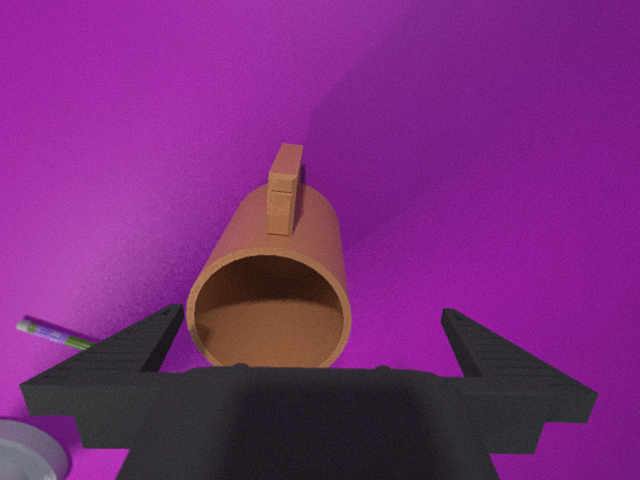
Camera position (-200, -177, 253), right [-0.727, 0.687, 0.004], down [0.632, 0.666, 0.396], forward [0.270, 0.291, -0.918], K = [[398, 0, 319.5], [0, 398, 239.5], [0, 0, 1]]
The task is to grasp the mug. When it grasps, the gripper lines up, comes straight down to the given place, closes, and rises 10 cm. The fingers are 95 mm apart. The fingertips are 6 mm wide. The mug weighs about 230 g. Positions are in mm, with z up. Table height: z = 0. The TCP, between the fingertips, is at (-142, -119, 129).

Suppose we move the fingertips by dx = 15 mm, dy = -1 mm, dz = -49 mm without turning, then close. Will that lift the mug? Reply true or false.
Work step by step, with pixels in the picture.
Open fingertips: (193, 271) and (387, 275)
Their height above the table: 81 mm
Way in: clear.
The fingers overlap it by 24 mm from their tips.
Width at the pads: 70 mm
Once gripped, the pads press on it about 5° from head-on.
Weight: about 230 g
Center of mass: (281, 253), 6 mm horizontally from the middle of where it's gripped
The pads can hold that.
Answer: true

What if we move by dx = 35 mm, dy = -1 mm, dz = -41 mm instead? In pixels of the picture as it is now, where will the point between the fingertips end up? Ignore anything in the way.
(260, 305)

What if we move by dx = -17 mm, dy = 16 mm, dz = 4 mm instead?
(379, 319)

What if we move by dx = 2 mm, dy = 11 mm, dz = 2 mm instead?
(328, 336)
